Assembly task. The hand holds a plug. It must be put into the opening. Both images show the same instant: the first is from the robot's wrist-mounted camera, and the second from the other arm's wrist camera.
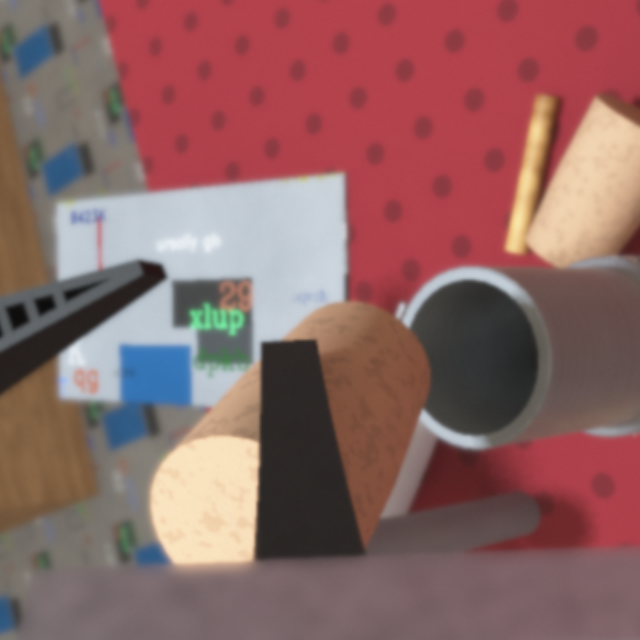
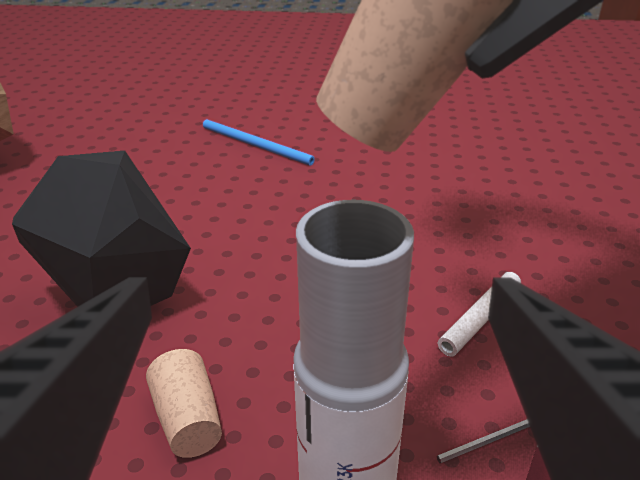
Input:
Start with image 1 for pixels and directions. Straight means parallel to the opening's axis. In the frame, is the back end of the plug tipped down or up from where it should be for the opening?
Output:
down
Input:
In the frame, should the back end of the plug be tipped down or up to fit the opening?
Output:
up
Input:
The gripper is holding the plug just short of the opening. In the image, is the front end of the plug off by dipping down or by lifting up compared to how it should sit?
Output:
up
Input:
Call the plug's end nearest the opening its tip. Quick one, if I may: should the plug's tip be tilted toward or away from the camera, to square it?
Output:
Toward
